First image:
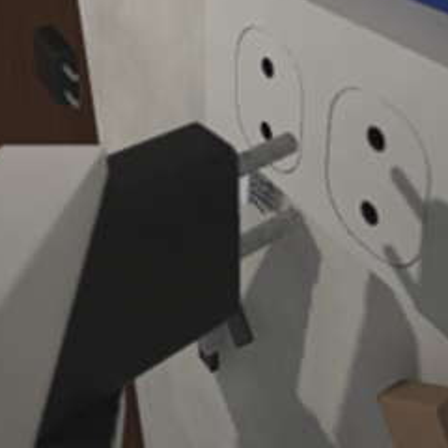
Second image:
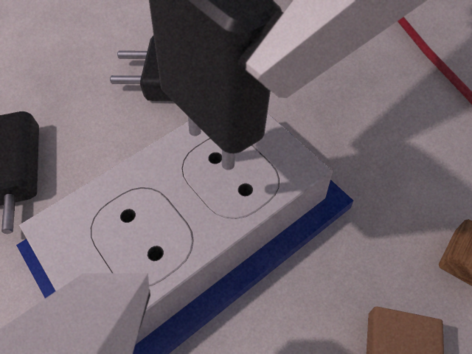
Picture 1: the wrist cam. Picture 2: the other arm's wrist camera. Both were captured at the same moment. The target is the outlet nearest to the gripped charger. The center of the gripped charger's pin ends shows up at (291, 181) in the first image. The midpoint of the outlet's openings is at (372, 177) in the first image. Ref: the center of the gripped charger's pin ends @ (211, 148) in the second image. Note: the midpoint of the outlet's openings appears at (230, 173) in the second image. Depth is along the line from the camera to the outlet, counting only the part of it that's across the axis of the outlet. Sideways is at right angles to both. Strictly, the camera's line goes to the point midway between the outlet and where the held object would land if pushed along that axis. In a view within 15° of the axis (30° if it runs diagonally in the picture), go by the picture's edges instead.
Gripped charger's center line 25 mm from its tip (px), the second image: (210, 95)
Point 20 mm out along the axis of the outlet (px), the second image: (226, 142)
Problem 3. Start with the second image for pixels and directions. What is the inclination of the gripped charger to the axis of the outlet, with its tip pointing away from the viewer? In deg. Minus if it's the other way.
-3
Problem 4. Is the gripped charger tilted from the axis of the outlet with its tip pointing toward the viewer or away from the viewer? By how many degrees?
3 degrees toward
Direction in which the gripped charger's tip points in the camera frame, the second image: [-0.04, 0.58, 0.81]
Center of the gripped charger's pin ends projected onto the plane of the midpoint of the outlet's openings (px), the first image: (357, 155)
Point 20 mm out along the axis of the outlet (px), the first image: (298, 208)
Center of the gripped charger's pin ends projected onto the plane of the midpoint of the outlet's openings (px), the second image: (215, 176)
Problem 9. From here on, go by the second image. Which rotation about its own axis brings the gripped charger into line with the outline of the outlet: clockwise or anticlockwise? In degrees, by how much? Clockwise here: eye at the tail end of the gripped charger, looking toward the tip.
1 degree clockwise
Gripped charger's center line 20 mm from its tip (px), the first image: (213, 220)
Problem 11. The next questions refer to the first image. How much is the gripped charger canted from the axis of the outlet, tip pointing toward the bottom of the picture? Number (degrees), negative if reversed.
-4
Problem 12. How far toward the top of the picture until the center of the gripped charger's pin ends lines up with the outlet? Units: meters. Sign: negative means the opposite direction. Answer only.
-0.005
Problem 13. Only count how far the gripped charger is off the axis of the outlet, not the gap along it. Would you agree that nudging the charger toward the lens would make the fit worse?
No
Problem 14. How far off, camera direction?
2 mm too far from the camera.
